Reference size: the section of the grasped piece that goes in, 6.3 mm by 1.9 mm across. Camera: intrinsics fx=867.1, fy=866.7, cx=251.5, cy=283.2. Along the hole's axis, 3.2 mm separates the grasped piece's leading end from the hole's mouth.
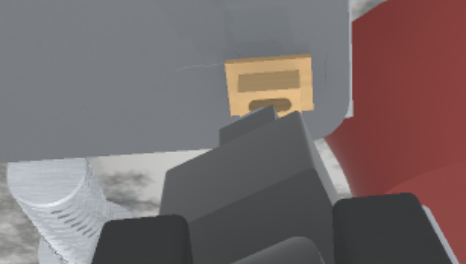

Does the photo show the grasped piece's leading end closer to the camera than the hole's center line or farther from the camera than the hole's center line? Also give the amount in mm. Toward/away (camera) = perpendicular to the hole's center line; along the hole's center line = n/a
farther, 0.4 mm
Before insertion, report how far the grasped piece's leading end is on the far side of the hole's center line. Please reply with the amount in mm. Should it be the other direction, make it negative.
0.4
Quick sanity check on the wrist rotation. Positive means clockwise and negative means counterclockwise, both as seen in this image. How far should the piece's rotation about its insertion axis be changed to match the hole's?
20°
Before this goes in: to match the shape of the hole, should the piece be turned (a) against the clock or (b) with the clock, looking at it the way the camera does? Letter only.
b
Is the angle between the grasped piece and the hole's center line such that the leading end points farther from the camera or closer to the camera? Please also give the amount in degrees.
farther, 13°
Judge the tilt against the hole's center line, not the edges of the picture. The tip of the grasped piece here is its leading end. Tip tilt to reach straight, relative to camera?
13° toward the camera.
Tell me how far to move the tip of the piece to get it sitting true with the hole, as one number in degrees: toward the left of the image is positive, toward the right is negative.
-2°
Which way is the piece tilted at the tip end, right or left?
Left
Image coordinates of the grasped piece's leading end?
[250, 118]
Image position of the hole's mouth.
[269, 106]
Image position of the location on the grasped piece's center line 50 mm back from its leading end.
[263, 254]
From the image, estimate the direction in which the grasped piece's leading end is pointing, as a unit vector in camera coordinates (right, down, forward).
[-0.03, -0.46, 0.89]
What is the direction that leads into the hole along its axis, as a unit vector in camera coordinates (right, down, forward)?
[0.02, -0.65, 0.76]
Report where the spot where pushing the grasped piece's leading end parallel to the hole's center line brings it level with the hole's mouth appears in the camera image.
[251, 107]
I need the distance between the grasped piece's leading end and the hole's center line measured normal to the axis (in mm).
3.0 mm
